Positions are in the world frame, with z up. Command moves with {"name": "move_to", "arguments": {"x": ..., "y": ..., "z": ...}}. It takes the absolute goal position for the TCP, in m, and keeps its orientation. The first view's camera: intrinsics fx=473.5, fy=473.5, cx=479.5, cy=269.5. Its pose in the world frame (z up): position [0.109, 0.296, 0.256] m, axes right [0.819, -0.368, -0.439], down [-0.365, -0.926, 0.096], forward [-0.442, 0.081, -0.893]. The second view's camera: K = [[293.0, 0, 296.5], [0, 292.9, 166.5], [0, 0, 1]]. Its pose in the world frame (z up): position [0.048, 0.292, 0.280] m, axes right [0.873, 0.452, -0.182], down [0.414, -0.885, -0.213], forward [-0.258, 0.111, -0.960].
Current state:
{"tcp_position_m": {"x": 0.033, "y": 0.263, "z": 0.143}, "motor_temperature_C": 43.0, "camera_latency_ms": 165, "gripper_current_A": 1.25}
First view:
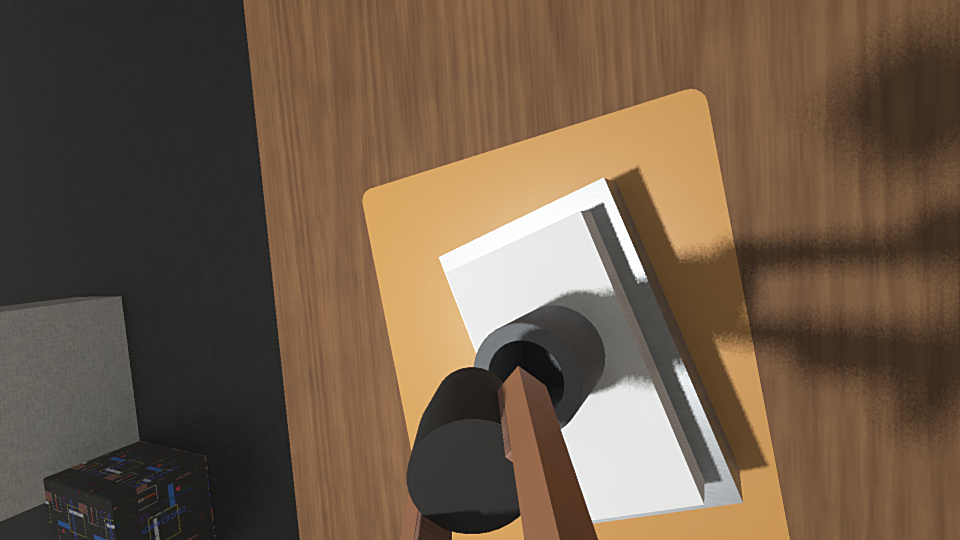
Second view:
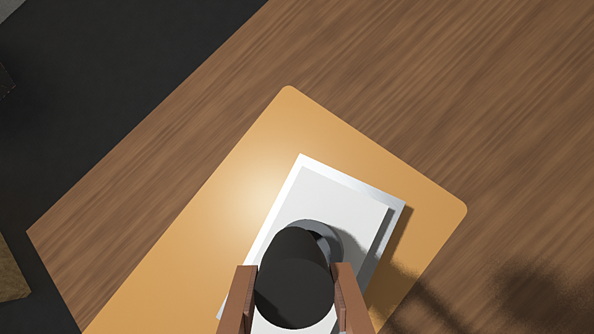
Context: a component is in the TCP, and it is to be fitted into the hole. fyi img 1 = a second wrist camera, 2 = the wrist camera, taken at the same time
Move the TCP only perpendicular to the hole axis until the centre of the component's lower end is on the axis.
{"name": "move_to", "arguments": {"x": 0.037, "y": 0.258, "z": 0.143}}
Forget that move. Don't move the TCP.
{"name": "move_to", "arguments": {"x": 0.033, "y": 0.263, "z": 0.143}}
